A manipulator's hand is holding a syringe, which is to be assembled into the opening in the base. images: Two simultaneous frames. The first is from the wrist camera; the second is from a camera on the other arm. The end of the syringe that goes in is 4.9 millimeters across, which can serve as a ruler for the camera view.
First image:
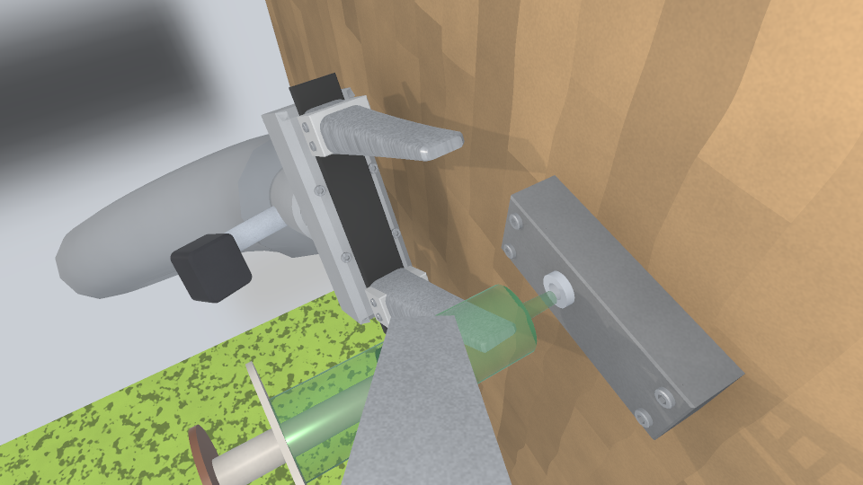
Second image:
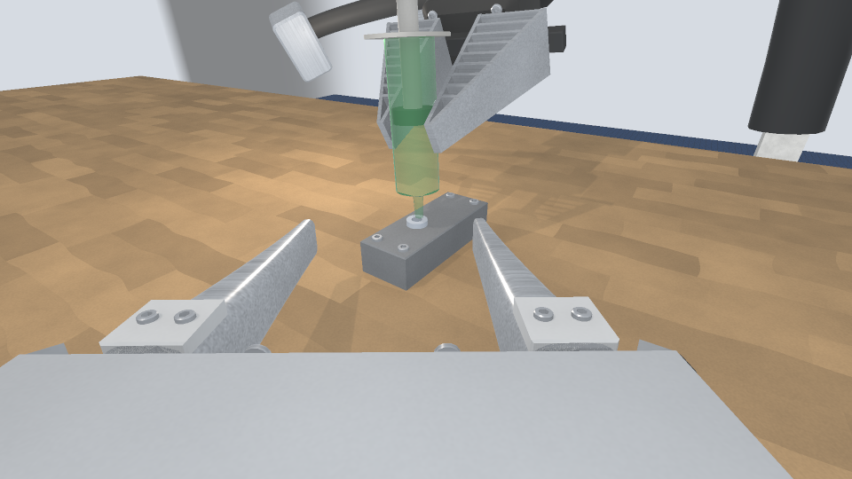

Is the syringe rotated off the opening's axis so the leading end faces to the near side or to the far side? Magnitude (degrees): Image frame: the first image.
far side, 4°
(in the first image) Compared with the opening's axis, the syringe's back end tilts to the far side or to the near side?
near side
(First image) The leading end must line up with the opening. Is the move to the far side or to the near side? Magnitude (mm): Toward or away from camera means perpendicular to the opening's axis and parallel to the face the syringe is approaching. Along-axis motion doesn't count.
near side, 0.6 mm
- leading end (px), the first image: (552,297)
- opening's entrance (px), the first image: (554,291)
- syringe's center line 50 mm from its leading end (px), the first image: (394,382)
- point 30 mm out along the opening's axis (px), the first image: (462,341)
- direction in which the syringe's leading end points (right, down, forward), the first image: [0.85, -0.38, 0.37]
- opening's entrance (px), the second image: (416,219)
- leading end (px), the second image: (419,216)
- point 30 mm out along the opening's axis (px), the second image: (415,158)
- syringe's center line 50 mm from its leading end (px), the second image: (413,108)
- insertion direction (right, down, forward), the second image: [0.01, 0.87, 0.49]
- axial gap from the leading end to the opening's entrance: 1.2 mm
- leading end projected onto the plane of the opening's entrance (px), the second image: (419,219)
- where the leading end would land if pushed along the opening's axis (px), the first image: (555,295)
